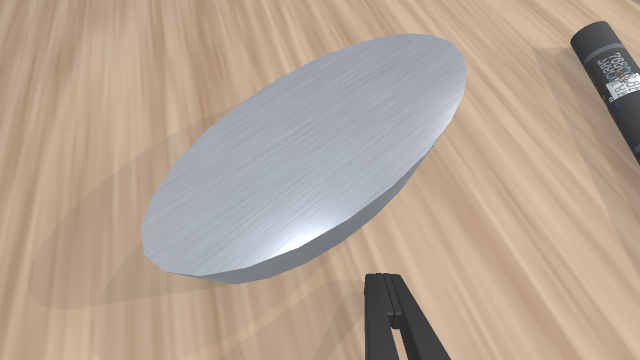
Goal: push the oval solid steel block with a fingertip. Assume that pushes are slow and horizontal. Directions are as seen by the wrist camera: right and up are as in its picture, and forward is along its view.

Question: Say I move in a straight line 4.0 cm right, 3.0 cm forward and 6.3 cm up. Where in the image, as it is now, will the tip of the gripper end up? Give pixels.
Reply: [448, 125]

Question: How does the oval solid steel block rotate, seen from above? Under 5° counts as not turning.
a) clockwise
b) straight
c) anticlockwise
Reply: b

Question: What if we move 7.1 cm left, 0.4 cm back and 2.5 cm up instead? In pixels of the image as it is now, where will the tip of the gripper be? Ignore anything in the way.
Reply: [182, 214]

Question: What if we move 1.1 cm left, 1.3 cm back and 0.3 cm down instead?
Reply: [354, 305]
